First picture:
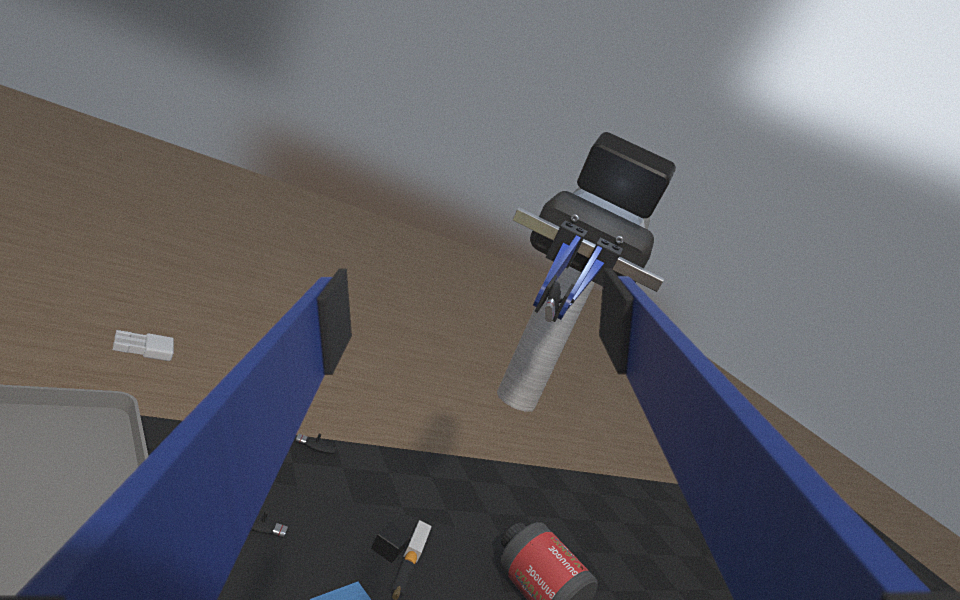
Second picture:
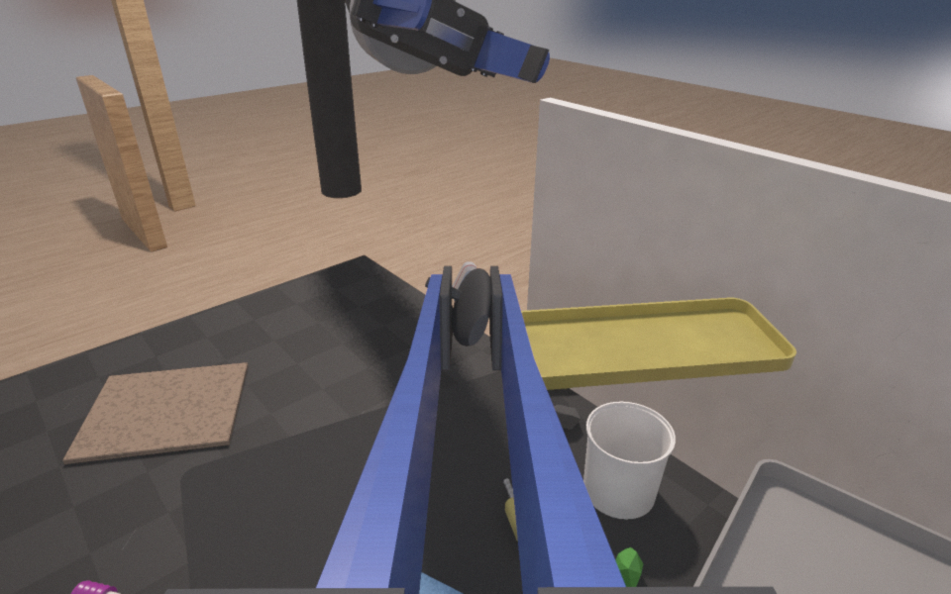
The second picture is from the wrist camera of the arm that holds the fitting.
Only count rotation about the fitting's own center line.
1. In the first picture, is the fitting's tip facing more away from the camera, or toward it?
toward
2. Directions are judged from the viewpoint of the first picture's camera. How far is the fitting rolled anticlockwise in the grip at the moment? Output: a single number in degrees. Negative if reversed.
26
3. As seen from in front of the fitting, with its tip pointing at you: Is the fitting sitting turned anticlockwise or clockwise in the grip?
anticlockwise
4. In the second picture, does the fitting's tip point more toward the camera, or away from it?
away
